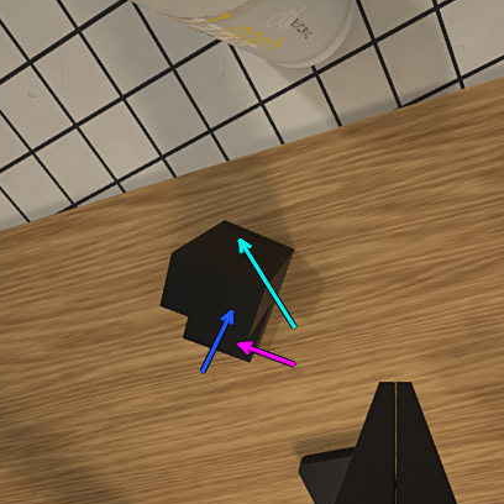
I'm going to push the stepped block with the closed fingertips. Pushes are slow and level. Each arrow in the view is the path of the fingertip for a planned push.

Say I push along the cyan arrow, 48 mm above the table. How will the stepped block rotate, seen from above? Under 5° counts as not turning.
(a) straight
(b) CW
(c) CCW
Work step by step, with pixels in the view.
The push goes from (294, 326) to (240, 240).
In the view, it goes mostly up.
The center of mass is at (233, 288). Projected to the push's height, it's at (214, 310).
The push's line passes right of the center of mass.
Pushing up, right of the center of mass, turns it counterclockwise.
Answer: c
